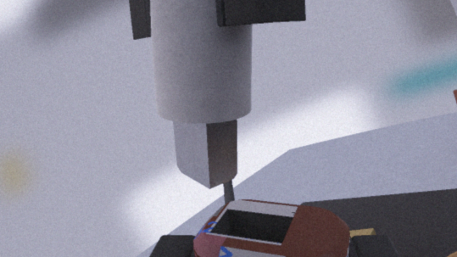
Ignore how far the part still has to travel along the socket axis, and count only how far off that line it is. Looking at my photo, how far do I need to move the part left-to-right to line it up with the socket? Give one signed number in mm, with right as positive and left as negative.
+8 mm
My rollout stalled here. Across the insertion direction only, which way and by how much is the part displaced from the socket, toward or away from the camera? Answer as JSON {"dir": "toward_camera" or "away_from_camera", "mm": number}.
{"dir": "away_from_camera", "mm": 22}
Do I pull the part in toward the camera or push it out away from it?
Pull it in toward the camera, 22 mm.
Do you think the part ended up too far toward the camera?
No
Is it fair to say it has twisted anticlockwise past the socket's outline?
No
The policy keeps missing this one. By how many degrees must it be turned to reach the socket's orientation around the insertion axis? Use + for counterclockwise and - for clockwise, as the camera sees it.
27.5°
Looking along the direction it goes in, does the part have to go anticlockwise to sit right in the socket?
Yes
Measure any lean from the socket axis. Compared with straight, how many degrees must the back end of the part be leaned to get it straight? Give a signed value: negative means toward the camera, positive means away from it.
+1.9°
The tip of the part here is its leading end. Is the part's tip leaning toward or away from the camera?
It's leaning away from the camera.
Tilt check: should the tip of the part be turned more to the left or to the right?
right
